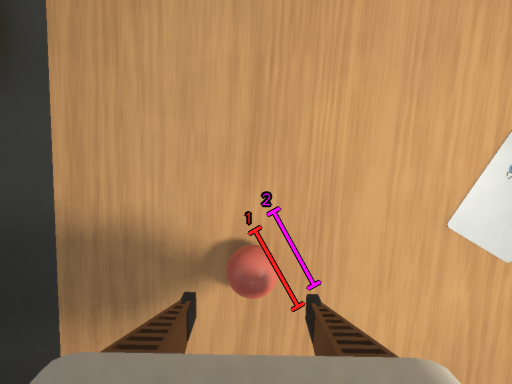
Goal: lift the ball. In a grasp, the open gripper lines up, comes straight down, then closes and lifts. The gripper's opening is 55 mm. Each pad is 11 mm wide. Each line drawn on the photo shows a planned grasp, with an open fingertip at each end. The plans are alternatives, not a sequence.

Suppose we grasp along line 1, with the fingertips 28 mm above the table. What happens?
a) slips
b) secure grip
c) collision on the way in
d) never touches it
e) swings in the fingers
a

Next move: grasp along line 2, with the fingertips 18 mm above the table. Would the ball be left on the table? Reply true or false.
true
